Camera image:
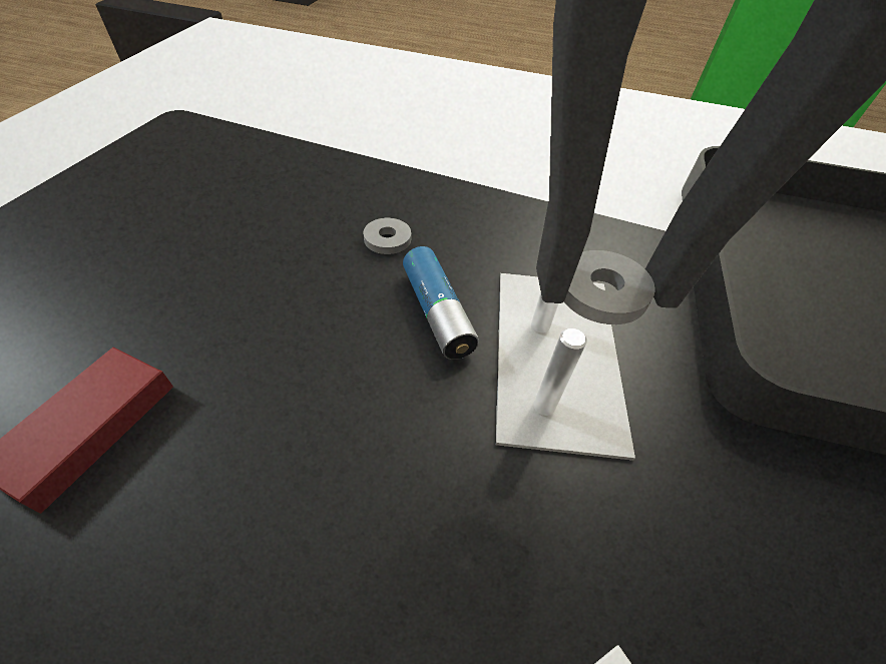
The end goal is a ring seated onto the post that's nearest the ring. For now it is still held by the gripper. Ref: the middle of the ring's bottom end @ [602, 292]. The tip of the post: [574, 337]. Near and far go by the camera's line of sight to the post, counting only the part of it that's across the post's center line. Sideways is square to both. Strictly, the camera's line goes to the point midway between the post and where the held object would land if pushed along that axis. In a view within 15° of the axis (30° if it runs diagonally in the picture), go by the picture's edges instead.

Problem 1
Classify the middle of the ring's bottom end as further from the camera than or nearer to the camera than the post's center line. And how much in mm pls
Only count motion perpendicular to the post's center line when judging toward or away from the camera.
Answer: nearer, 2 mm
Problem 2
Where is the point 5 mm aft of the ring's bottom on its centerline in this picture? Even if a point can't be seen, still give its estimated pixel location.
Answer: [607, 280]
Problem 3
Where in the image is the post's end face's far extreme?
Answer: [577, 329]
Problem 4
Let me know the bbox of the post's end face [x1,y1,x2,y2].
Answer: [563, 328, 585, 345]
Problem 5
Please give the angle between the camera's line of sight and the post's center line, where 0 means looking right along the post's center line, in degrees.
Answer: 44°
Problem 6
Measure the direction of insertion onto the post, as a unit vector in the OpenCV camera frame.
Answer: [-0.05, 0.62, 0.79]
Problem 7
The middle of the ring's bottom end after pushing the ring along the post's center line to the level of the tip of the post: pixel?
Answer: [579, 343]
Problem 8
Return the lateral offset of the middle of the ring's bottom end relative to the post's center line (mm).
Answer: 3 mm
